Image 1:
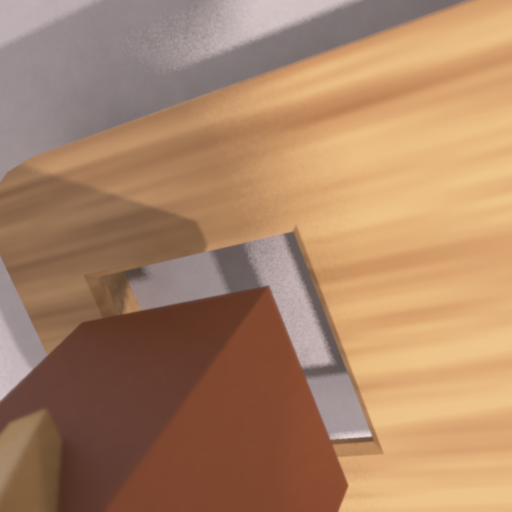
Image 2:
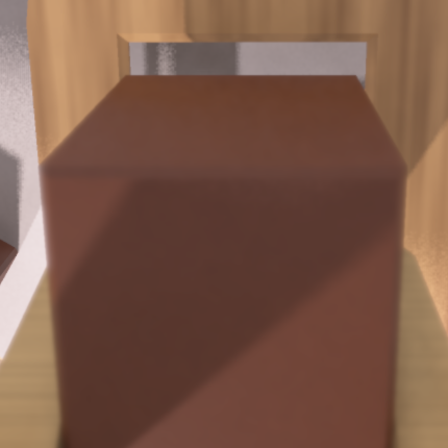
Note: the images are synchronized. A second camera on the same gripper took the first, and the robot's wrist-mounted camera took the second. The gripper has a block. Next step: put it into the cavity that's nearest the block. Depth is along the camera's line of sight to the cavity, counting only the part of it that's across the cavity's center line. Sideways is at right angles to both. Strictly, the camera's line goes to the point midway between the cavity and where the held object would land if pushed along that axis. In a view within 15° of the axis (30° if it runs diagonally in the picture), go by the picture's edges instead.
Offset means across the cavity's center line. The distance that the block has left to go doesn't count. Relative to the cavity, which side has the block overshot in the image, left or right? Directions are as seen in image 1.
Right

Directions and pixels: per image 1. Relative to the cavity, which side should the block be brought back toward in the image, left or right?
Left

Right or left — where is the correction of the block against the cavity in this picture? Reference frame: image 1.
Left
